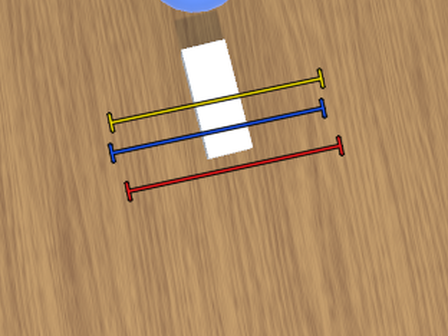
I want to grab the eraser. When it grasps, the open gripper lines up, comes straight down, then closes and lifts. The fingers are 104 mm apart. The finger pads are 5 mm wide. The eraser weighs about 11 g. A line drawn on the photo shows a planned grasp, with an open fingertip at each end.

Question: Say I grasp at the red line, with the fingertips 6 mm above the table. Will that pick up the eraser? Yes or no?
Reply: No
